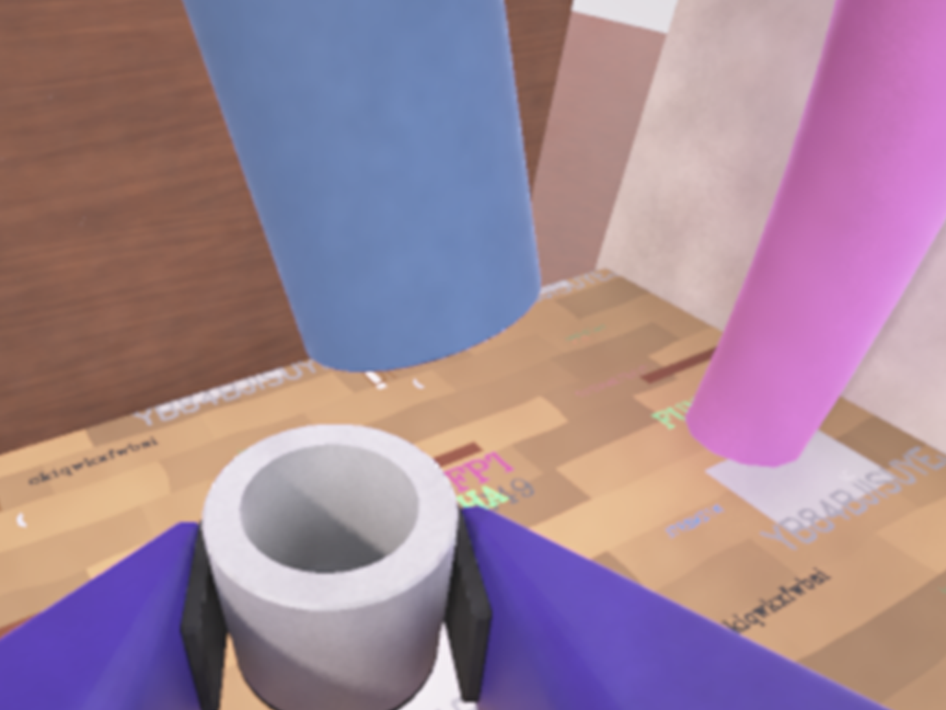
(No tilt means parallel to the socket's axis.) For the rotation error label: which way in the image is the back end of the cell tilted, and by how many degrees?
Left, 16°
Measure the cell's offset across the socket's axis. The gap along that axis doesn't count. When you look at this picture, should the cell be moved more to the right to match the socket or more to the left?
left
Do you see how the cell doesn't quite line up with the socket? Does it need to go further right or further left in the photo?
It needs to go further left.
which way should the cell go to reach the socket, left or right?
left
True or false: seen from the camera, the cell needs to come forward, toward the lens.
False
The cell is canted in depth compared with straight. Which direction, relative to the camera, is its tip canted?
Toward the camera
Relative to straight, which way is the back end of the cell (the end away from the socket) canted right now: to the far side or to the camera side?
Far side
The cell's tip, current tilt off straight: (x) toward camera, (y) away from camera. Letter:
x
